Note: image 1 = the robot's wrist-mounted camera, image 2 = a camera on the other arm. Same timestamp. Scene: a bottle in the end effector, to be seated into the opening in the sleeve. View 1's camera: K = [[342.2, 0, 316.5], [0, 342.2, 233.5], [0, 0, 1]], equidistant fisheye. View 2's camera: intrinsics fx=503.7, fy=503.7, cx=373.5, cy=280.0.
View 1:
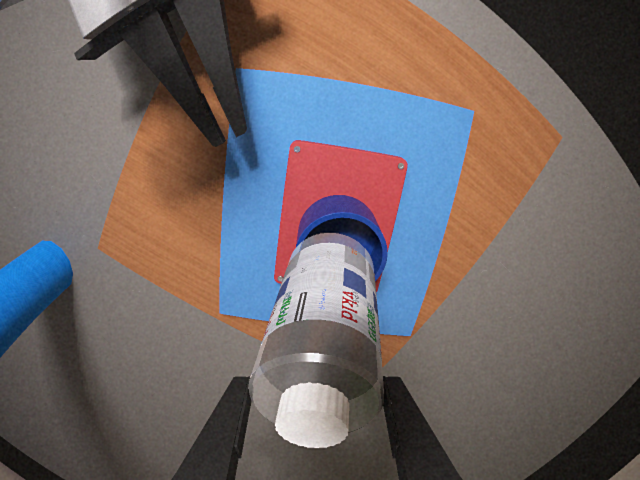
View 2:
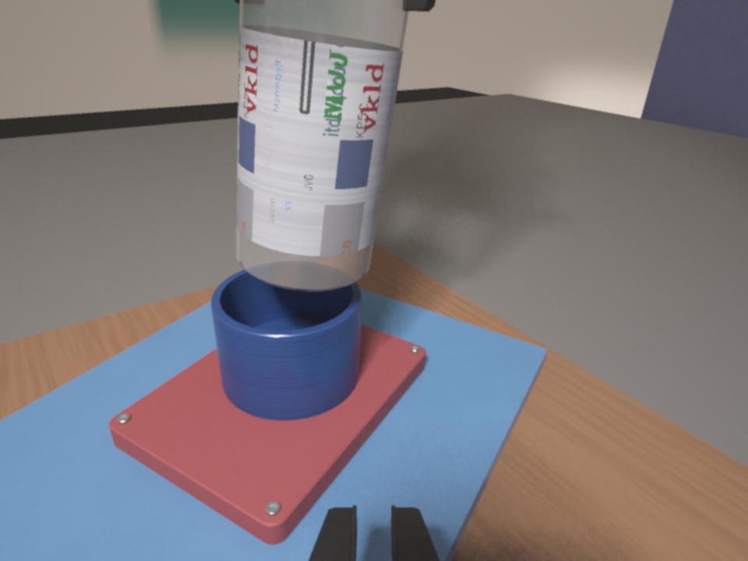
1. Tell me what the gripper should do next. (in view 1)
Swing the bottle's back end 5.7° right, pivoting on its leading end. Move the bottle 7.6 mm right. Then push it straight in.
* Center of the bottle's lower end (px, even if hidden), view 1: (331, 270)
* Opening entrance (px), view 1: (341, 256)
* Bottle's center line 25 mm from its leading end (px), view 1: (328, 293)
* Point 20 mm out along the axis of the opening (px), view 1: (343, 271)
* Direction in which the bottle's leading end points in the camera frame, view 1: [0.09, -0.42, 0.90]
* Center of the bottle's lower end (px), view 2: (304, 260)
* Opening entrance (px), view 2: (287, 293)
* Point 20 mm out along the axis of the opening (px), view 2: (285, 249)
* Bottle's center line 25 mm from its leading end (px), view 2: (309, 200)
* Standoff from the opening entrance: 16.1 mm
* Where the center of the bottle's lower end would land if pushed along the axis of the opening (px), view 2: (305, 296)
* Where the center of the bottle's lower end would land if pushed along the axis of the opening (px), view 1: (330, 258)
